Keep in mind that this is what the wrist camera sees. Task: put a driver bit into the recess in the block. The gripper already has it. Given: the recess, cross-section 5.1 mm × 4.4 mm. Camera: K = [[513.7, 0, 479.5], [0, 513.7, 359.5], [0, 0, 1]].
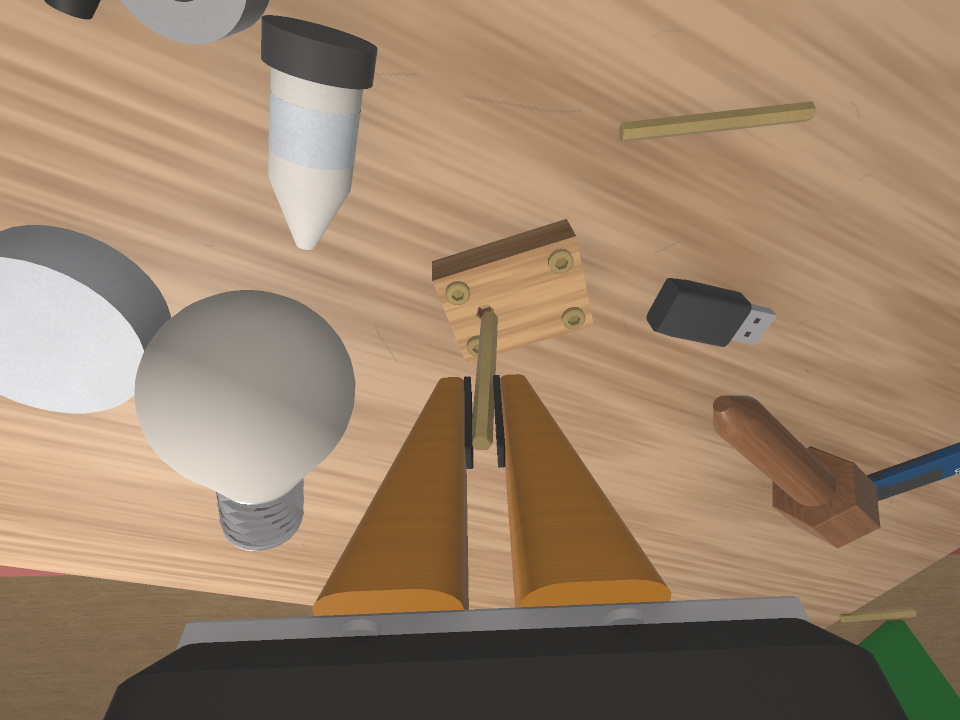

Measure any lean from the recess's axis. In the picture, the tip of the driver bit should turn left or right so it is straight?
left
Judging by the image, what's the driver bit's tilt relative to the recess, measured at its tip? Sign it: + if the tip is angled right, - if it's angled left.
8°
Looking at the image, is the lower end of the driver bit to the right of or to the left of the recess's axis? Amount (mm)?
right, 0.8 mm
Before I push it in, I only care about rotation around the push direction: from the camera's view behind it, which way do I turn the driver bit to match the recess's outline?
Counterclockwise
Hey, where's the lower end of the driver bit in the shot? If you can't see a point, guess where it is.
[489, 317]
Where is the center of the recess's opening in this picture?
[486, 312]
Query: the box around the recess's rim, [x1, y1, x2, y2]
[477, 305, 494, 319]
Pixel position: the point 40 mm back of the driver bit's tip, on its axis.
[483, 415]
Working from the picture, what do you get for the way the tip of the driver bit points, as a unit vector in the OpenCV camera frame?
[0.05, -0.62, 0.79]
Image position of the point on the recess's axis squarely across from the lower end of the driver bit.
[486, 317]
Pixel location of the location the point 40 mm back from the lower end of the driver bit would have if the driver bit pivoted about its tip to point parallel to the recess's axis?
[507, 415]
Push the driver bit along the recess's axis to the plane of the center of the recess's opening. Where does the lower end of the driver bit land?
[488, 312]
